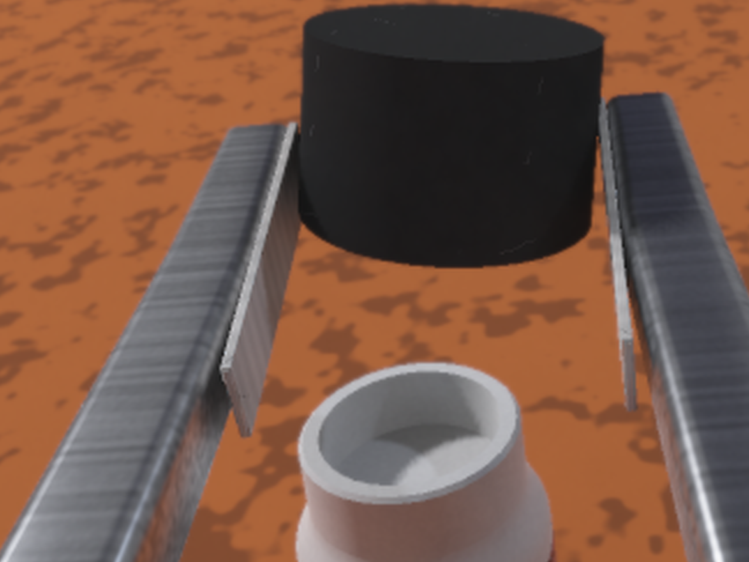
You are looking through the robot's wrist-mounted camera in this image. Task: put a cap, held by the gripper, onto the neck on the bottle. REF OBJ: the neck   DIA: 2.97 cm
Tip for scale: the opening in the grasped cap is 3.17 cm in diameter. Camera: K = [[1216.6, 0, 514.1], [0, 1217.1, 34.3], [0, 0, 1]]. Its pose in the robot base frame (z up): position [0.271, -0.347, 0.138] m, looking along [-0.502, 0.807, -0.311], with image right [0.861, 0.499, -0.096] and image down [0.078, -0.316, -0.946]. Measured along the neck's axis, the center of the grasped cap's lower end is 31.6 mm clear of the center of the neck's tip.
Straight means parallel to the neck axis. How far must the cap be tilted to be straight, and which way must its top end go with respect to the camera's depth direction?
6.0 degrees, top end toward the camera

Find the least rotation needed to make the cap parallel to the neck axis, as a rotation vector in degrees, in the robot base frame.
[11, -4, 0]

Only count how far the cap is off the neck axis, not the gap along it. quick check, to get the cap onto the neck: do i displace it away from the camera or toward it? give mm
away from the camera, 4 mm

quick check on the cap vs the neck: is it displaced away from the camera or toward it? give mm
toward the camera, 4 mm

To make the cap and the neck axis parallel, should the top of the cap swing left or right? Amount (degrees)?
left, 9.6 degrees

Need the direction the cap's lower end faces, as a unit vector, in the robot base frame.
[-0.07, -0.18, -0.98]

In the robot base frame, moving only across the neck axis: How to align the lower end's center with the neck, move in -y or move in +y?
-y

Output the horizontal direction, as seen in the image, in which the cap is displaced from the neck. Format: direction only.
right

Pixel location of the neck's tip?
(409,424)

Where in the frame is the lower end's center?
(446,213)

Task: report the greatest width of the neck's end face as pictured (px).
216 px

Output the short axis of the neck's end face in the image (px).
128 px

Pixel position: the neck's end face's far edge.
(404,365)

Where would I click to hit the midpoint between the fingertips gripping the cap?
(450,140)

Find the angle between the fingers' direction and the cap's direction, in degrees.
109.3 degrees

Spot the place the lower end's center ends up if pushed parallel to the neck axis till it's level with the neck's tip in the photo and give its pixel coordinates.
(473,431)
